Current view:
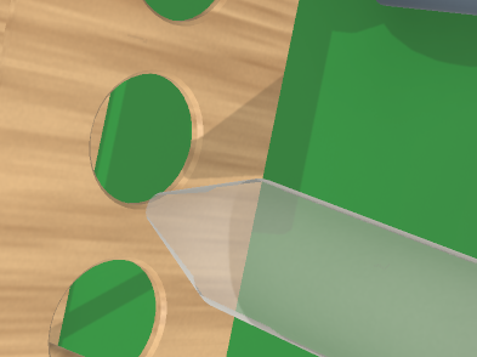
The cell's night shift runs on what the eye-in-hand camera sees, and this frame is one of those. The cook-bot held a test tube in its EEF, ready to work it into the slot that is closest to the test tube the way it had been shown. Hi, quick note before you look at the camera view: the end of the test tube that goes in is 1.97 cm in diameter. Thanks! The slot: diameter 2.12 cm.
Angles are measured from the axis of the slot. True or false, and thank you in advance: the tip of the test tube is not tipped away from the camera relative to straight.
True
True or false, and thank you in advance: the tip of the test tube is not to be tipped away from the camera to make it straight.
False
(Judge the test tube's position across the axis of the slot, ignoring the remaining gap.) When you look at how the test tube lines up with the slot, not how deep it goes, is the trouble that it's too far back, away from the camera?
No
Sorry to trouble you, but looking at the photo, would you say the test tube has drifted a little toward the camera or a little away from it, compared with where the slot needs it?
toward
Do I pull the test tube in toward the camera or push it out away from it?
Push it out away from the camera, 2.3 mm.
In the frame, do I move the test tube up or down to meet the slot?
up
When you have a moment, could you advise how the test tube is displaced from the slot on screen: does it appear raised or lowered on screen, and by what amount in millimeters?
Lowered, 9.8 mm
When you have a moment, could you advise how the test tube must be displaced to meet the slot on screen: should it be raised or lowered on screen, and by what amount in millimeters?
Raised, 9.8 mm
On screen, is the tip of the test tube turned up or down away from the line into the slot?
up
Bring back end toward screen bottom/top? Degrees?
Toward screen top, 6°
